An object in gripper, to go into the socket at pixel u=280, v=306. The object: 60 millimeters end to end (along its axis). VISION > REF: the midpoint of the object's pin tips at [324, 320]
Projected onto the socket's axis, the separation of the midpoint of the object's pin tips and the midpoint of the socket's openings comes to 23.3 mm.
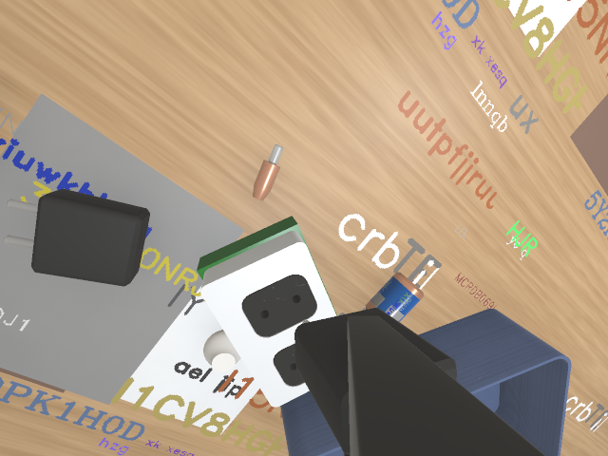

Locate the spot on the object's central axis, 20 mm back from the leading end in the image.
[343, 341]
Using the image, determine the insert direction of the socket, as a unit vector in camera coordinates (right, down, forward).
[-0.22, -0.30, 0.93]
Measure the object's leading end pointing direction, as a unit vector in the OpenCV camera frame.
[-0.35, -0.15, 0.93]
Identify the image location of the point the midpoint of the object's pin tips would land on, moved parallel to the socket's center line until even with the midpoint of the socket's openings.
[311, 295]
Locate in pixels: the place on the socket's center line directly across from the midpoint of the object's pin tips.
[288, 333]
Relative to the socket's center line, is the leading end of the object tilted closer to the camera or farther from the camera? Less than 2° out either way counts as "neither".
Farther
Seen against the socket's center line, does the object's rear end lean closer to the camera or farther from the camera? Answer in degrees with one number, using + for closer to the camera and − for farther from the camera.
6
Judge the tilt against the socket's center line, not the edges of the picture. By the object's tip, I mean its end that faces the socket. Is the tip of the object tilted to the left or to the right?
The tip is tilted to the left.
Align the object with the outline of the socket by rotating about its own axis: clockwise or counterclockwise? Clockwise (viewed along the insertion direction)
Counterclockwise
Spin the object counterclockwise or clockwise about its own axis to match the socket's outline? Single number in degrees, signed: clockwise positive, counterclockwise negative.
-22
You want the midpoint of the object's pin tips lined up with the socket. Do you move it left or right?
Left
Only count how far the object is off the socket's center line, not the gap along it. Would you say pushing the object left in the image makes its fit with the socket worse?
No
